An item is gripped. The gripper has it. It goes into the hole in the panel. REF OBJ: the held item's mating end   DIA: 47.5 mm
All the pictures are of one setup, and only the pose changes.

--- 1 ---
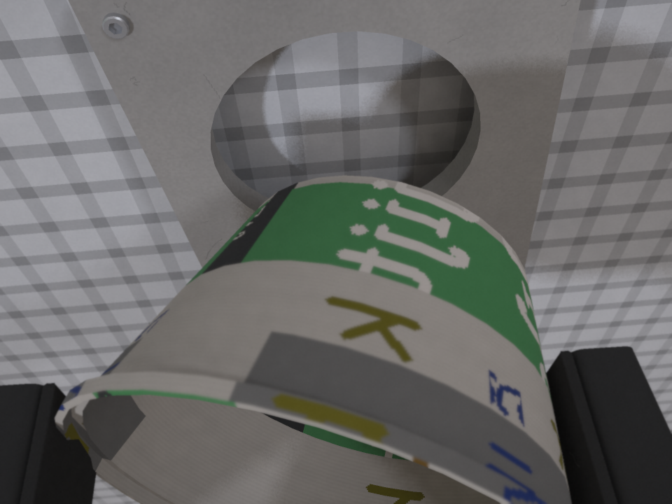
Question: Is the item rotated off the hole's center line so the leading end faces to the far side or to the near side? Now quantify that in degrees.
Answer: far side, 3 deg
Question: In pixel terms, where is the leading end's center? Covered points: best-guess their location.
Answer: (382, 278)
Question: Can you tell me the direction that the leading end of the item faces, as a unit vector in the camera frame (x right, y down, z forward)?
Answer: [0.28, -0.76, 0.58]

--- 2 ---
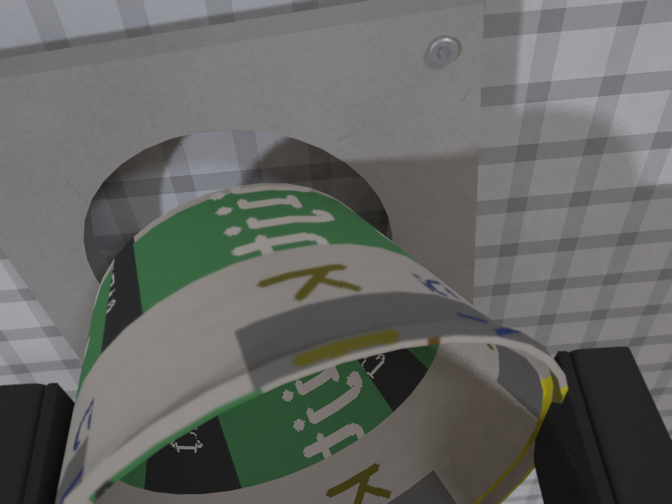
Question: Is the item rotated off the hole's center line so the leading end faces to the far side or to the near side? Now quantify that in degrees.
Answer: far side, 2 deg
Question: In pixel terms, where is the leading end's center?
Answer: (242, 297)
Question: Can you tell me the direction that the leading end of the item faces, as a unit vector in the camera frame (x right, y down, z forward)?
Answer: [-0.37, -0.66, 0.66]

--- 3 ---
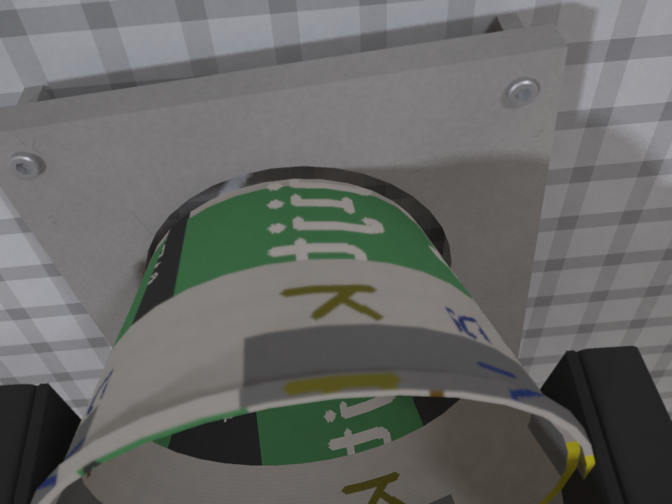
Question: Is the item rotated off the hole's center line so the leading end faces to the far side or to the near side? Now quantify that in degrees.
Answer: near side, 1 deg
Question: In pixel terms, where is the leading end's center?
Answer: (292, 284)
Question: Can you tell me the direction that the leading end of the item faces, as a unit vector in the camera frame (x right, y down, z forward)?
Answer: [-0.14, -0.74, 0.66]

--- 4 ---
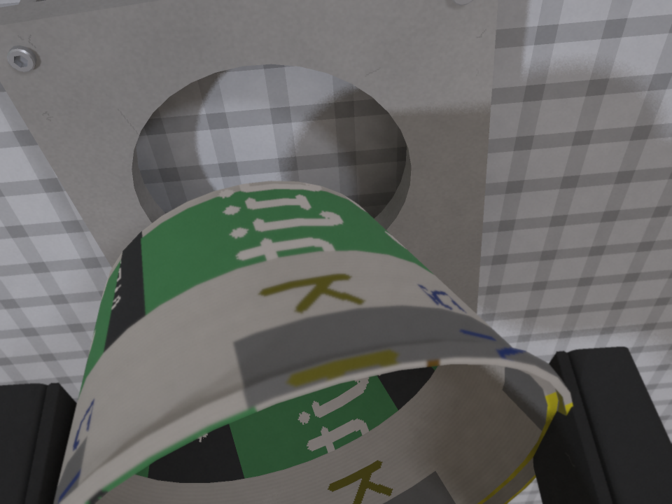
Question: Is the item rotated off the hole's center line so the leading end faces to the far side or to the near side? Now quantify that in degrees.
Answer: far side, 2 deg
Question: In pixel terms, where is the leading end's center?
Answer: (251, 291)
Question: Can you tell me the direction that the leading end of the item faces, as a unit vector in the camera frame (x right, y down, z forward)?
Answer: [-0.32, -0.70, 0.64]
